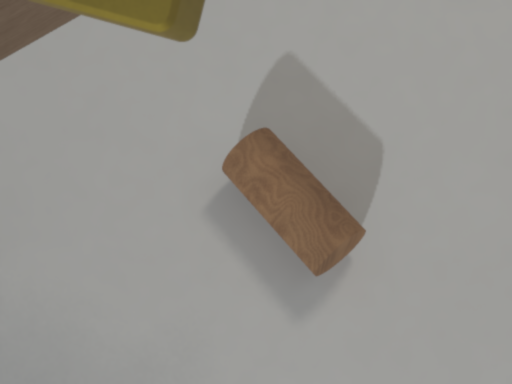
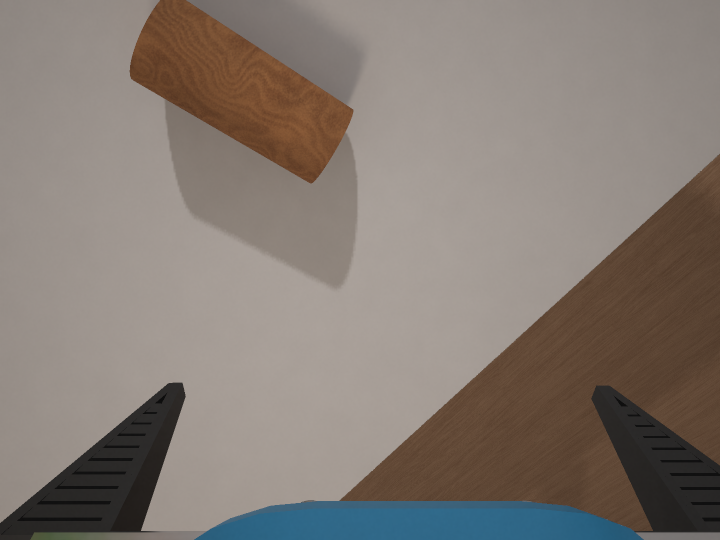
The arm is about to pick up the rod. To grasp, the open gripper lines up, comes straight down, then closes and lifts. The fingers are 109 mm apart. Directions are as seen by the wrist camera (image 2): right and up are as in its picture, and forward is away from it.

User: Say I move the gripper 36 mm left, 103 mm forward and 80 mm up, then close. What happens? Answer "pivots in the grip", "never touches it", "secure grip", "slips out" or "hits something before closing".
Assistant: slips out

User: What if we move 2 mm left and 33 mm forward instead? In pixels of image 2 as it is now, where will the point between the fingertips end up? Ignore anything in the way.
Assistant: (377, 365)

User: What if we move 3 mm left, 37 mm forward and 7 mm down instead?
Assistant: (374, 383)

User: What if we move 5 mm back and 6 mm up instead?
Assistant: (392, 372)

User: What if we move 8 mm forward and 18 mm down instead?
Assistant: (389, 448)
